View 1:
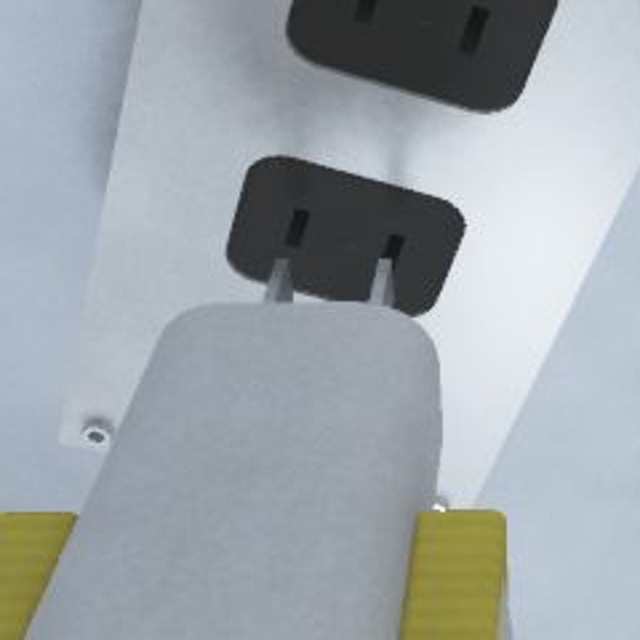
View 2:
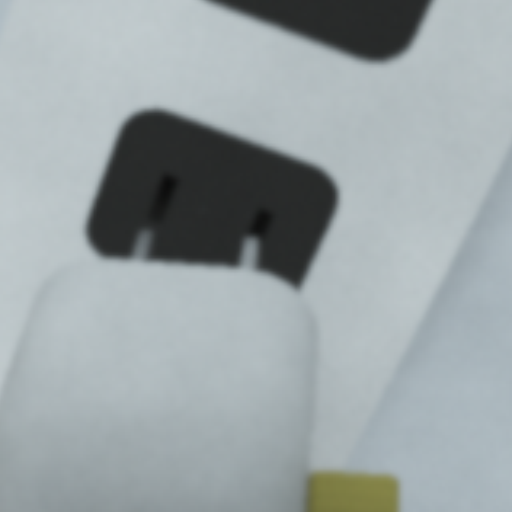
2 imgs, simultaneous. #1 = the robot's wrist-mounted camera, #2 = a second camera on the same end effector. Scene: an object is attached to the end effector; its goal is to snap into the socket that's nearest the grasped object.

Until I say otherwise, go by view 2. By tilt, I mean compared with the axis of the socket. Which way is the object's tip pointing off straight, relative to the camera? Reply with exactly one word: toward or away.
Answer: toward

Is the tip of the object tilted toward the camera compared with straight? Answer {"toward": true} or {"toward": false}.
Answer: {"toward": true}

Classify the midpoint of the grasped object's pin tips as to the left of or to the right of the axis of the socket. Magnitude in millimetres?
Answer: 0.4 mm left

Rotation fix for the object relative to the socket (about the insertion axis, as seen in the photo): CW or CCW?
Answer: CW

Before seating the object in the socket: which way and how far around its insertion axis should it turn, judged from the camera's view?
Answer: clockwise 19°
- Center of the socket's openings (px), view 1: (344, 240)
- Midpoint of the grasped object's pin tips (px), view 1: (336, 277)
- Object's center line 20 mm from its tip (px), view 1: (304, 391)
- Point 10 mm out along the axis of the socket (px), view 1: (329, 296)
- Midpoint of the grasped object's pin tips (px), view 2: (199, 253)
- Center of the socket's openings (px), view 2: (210, 216)
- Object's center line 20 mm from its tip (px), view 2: (176, 359)
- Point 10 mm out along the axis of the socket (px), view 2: (202, 254)
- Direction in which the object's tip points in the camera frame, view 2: [0.06, -0.52, 0.85]
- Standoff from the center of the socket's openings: 7.8 mm
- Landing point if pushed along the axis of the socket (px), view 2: (205, 224)
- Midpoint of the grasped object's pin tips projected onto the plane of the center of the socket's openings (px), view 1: (348, 234)
